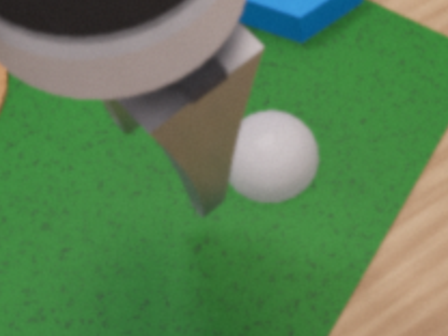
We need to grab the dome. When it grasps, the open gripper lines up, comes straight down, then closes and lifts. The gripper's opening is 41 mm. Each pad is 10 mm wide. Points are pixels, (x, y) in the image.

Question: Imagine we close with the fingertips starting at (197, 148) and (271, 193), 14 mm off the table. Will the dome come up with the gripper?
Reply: No.
